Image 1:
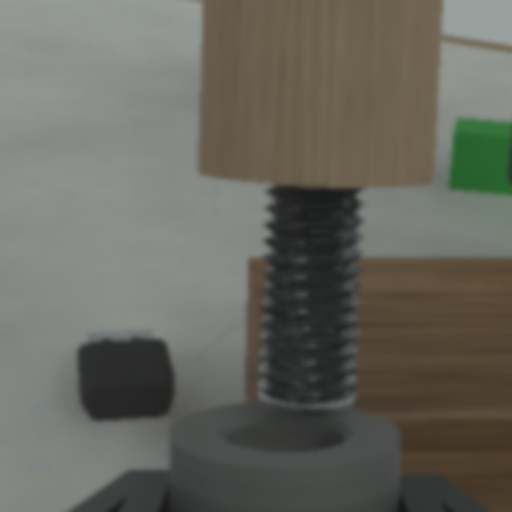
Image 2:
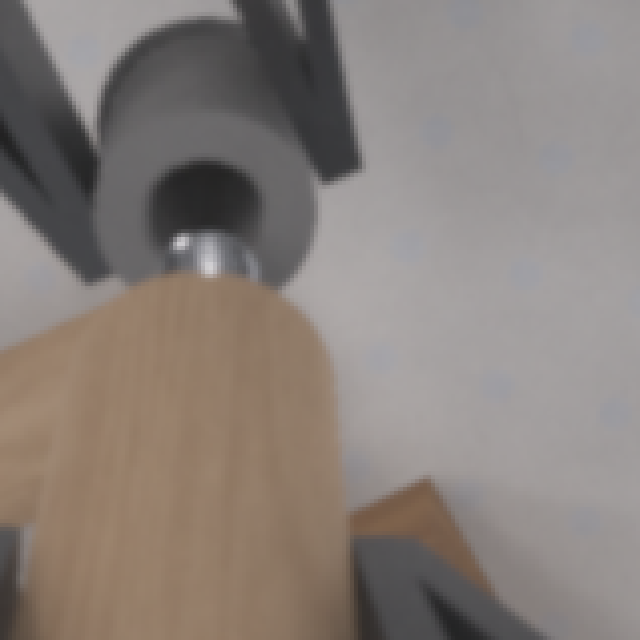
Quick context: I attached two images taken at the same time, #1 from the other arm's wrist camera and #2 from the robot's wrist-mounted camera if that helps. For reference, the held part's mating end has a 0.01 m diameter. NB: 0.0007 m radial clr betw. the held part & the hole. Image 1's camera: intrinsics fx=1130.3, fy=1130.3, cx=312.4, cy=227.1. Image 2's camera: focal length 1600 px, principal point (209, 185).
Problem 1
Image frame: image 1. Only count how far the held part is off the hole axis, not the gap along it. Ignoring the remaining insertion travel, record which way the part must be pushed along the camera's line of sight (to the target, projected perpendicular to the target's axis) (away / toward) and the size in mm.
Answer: Toward, 5.1 mm
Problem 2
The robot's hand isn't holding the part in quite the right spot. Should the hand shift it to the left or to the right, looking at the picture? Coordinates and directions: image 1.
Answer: It should shift it to the left.
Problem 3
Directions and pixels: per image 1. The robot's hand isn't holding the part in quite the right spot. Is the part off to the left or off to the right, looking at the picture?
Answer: It's off to the right.
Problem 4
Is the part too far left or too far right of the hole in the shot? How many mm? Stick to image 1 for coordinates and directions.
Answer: Right, 2.0 mm
